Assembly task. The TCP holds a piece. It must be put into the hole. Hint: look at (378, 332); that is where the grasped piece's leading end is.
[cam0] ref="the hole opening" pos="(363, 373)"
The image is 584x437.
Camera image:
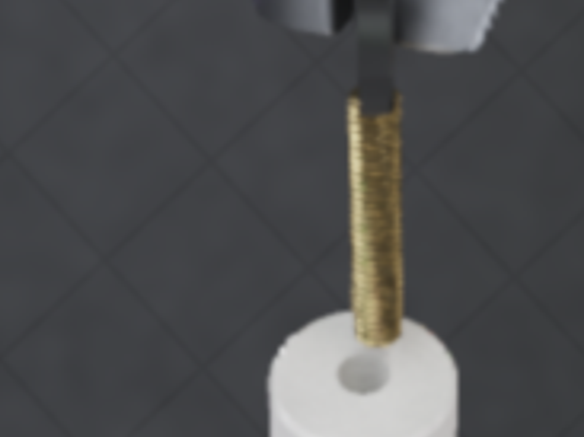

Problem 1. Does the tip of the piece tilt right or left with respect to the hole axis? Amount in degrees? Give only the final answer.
Right, 1 deg
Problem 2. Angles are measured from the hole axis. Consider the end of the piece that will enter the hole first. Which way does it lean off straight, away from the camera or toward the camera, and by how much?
Toward the camera, 4°
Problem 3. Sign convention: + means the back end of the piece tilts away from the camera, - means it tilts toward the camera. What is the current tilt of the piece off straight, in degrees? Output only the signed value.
+4
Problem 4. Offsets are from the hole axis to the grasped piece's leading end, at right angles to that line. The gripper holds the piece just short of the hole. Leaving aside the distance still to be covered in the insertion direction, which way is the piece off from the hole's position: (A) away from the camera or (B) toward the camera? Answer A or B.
A
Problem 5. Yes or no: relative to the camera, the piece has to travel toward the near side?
Yes
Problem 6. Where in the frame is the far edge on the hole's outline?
(363, 353)
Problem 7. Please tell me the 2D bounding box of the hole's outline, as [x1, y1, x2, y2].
[336, 353, 390, 394]
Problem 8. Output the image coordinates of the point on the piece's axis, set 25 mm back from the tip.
(373, 39)
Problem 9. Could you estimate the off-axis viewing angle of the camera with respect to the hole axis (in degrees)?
47 deg
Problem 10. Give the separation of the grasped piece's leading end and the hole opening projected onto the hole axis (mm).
1.2 mm
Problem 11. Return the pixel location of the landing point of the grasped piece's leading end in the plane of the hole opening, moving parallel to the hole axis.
(377, 344)
